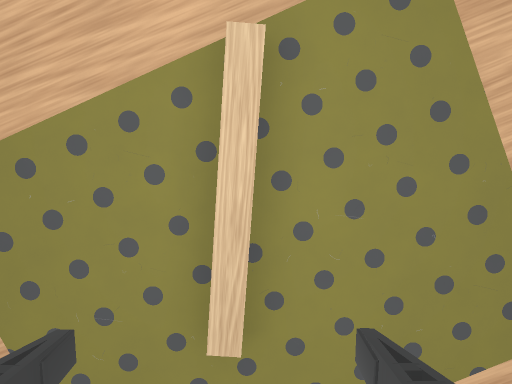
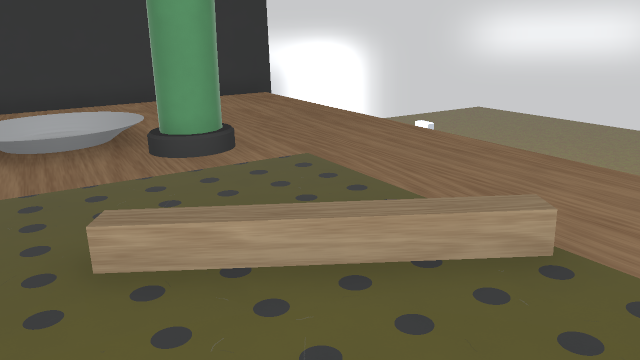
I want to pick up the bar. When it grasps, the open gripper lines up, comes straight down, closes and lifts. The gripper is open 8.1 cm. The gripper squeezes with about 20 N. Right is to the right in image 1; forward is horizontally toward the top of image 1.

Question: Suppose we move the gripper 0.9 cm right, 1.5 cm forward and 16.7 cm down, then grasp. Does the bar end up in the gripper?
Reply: Yes.

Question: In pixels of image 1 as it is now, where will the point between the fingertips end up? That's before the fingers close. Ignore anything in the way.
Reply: (250, 202)

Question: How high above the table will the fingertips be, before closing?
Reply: 0.4 cm
